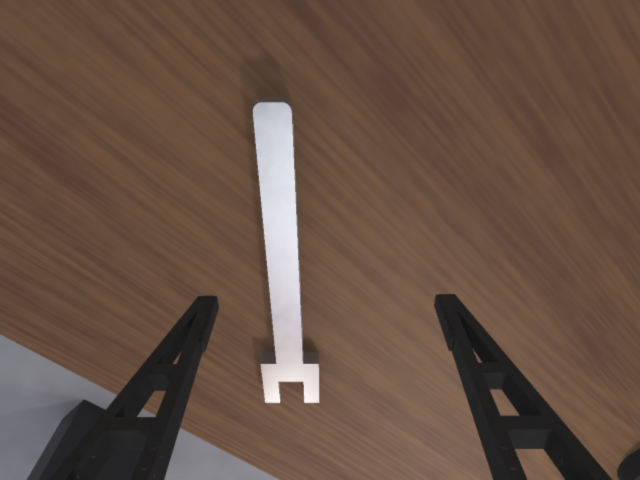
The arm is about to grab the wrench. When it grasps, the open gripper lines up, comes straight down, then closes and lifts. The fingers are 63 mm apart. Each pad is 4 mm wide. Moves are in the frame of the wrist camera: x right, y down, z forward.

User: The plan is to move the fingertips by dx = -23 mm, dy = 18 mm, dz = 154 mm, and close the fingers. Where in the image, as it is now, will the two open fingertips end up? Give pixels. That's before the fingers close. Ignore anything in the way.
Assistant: (240, 293) and (335, 293)

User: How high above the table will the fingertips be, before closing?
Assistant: 3 mm

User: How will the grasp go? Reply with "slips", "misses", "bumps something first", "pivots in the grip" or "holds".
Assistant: holds

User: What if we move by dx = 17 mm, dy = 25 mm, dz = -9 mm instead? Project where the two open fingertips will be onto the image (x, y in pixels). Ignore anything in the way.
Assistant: (274, 398) and (509, 398)

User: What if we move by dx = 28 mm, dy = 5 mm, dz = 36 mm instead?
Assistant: (316, 301) and (483, 300)

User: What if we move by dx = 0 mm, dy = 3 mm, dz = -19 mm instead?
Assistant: (199, 323) and (455, 321)
